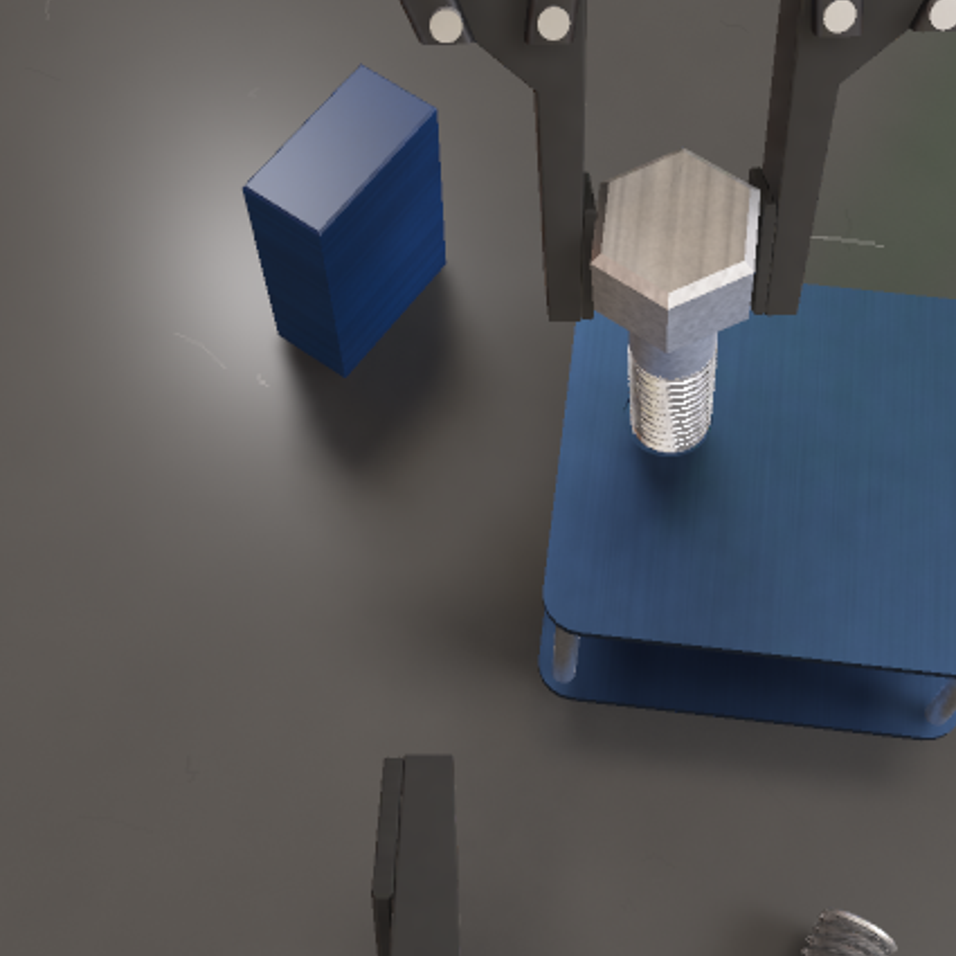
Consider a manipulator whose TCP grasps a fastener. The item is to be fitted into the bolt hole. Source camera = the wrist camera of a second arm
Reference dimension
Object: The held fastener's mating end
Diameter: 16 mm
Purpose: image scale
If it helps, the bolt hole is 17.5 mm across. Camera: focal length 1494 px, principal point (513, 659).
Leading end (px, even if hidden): (670, 418)
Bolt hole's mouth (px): (667, 417)
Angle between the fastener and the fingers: 31°
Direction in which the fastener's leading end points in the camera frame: [0.09, 0.30, 0.95]
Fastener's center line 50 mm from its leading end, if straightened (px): (702, 263)
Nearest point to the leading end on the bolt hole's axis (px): (669, 410)
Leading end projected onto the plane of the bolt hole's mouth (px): (669, 425)

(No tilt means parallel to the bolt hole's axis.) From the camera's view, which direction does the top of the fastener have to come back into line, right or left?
Right

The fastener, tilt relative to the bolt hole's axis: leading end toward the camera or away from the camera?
Away

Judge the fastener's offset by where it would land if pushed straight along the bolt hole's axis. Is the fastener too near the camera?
Yes
